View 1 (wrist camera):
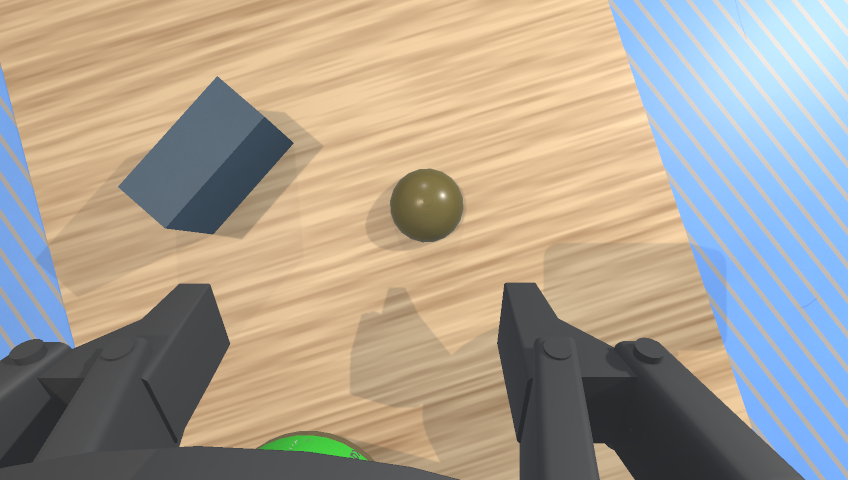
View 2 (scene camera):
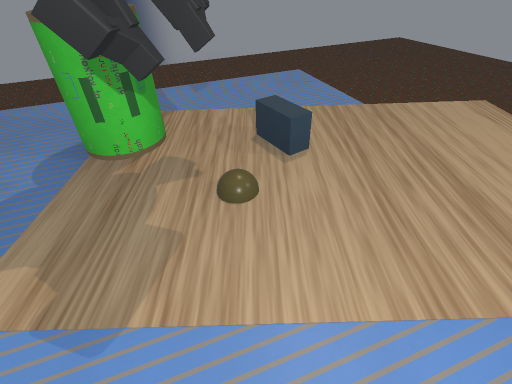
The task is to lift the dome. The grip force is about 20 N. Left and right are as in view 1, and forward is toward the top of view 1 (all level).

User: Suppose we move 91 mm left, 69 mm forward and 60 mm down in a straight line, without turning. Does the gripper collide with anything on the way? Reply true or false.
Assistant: true
